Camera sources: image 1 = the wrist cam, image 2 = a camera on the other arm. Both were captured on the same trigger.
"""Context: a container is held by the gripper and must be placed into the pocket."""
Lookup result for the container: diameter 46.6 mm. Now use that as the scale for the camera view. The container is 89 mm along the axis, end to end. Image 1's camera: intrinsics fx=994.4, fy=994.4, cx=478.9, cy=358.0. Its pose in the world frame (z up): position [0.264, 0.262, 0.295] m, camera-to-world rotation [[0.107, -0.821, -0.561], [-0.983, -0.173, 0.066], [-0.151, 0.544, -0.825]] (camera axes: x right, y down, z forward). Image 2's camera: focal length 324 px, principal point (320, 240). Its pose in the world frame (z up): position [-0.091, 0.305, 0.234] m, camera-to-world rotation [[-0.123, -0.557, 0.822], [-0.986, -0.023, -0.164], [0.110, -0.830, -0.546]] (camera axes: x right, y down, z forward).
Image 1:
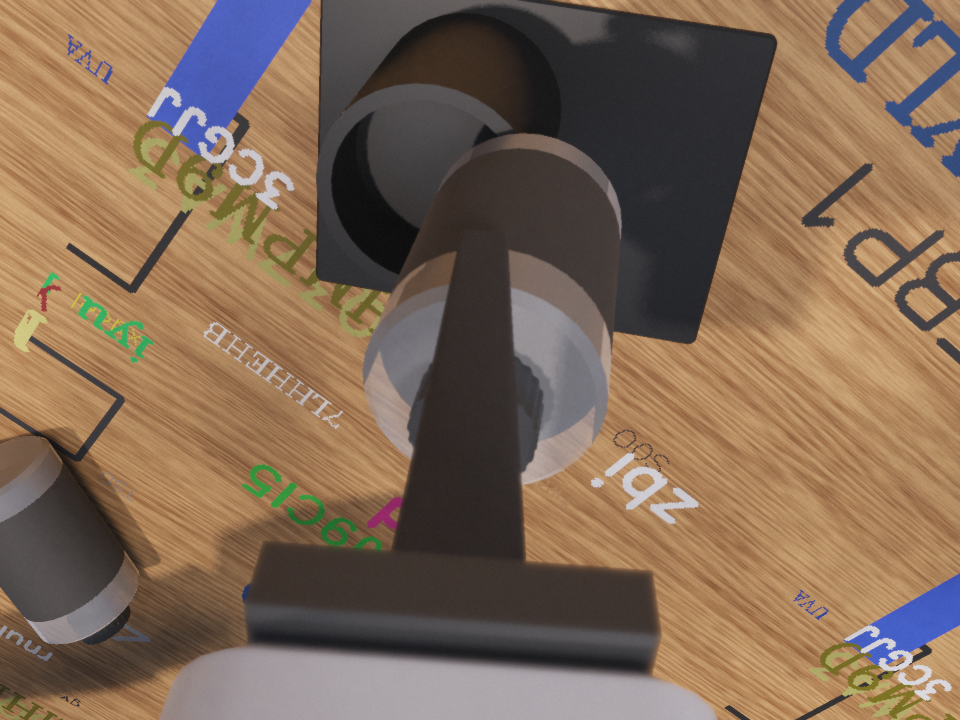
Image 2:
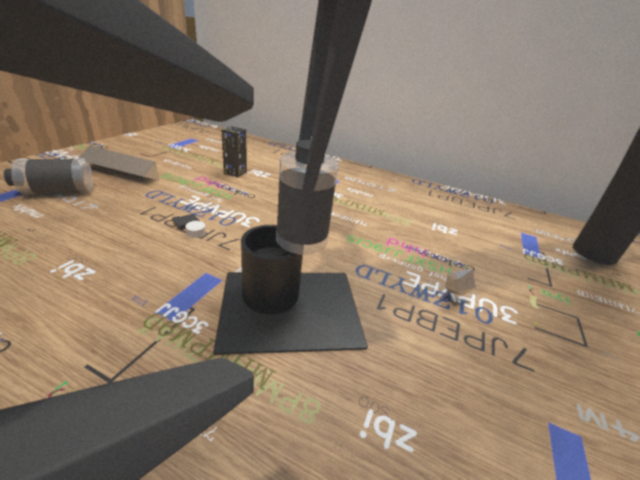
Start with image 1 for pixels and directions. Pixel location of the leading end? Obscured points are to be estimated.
(527, 220)

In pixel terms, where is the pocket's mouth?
(426, 195)

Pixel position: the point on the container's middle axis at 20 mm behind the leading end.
(518, 256)

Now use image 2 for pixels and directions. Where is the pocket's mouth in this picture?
(272, 240)

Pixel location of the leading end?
(301, 240)

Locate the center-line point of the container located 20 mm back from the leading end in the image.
(303, 222)

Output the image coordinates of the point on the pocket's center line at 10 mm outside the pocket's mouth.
(273, 231)

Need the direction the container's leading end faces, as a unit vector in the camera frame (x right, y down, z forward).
[-0.11, 0.83, 0.55]

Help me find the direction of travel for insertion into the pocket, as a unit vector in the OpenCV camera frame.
[-0.11, 0.83, 0.55]

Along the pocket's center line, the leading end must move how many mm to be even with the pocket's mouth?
1.3 mm

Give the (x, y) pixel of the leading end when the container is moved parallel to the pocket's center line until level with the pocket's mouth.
(301, 242)

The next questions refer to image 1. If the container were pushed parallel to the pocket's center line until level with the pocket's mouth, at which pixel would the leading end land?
(528, 217)

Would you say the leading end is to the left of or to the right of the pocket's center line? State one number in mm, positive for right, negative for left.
25.9
